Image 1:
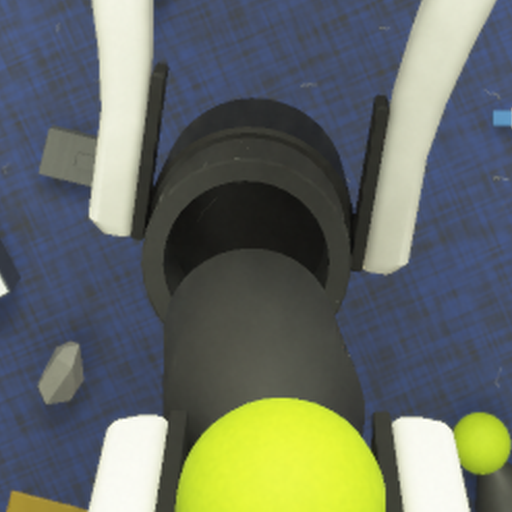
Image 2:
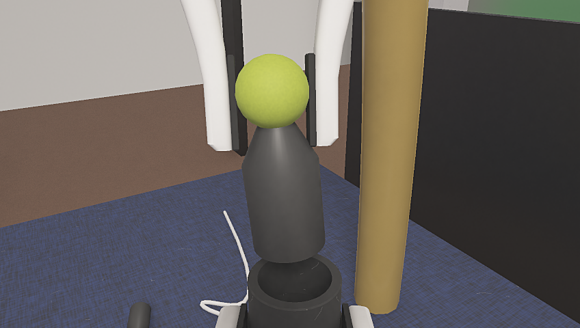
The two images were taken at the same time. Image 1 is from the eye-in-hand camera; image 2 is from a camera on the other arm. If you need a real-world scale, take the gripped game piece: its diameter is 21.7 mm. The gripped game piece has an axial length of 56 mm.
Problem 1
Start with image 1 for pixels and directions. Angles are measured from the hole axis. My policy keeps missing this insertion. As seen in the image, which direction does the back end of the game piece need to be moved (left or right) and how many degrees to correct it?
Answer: Left, 5.3 degrees
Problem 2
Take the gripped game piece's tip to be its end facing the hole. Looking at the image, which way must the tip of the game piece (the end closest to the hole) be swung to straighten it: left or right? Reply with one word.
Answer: right
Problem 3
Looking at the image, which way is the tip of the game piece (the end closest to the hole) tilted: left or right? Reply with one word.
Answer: left
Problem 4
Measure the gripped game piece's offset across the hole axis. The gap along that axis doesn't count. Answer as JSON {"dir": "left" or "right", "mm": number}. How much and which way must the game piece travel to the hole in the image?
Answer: {"dir": "left", "mm": 1.2}
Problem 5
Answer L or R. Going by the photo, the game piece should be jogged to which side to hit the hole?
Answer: L
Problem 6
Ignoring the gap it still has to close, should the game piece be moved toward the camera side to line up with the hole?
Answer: Yes
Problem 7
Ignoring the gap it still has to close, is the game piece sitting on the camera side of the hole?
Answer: No
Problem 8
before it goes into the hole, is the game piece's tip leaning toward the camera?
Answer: yes
